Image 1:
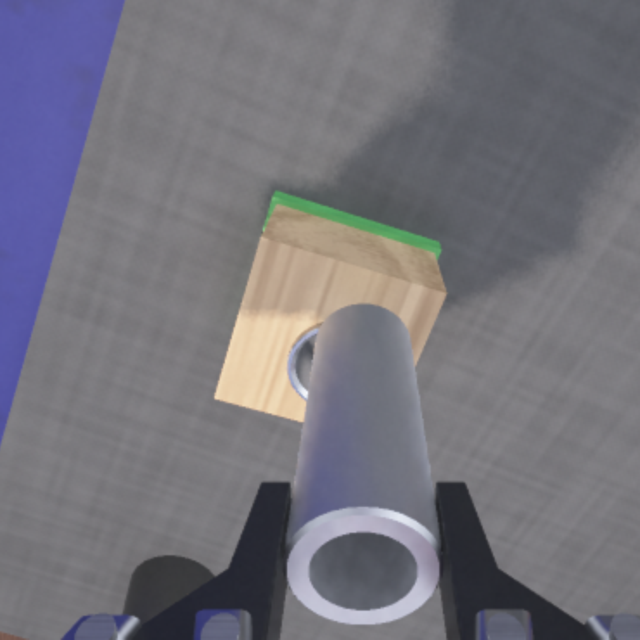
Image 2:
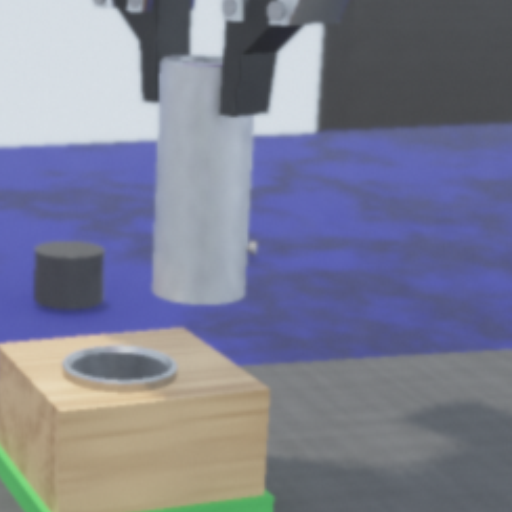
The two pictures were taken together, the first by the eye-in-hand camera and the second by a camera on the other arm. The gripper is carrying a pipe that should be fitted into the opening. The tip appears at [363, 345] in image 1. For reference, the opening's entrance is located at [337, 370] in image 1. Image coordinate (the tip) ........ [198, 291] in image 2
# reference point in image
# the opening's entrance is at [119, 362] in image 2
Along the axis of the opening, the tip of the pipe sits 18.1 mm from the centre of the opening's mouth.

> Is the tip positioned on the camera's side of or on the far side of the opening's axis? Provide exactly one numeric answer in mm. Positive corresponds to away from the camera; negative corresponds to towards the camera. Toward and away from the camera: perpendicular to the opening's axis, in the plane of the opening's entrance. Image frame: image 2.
8
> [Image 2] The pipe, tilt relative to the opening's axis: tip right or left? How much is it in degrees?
0.0°
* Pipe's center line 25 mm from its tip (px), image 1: [363, 411]
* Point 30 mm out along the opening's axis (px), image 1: [332, 442]
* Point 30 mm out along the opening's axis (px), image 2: [122, 252]
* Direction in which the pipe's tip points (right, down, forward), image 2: [-0.02, 0.96, 0.27]
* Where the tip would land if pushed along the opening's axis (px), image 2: [195, 356]
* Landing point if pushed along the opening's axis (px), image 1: [363, 310]
